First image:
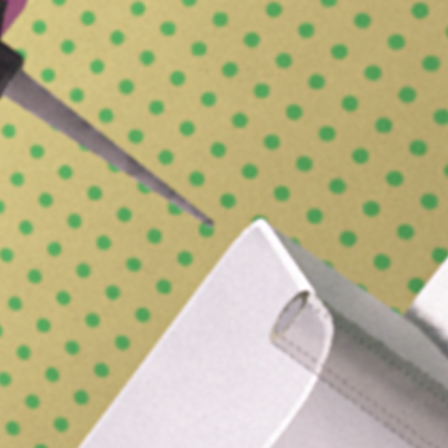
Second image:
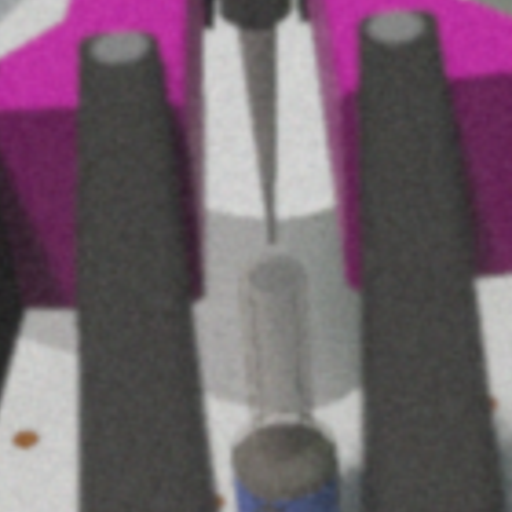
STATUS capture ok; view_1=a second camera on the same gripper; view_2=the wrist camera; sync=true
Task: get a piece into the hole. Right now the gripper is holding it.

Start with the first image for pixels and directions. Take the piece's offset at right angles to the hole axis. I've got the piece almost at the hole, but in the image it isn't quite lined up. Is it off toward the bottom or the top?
top
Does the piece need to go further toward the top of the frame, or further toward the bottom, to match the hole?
Further toward the bottom
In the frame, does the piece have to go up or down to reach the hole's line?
It has to go down in the frame.
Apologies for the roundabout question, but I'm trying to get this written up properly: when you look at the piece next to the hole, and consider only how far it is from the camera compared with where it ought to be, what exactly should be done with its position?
Move it farther from the camera
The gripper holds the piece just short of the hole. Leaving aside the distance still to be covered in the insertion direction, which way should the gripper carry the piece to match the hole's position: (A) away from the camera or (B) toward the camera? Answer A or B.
A
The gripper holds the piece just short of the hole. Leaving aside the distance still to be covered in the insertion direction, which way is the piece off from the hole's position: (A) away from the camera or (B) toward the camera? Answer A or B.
B
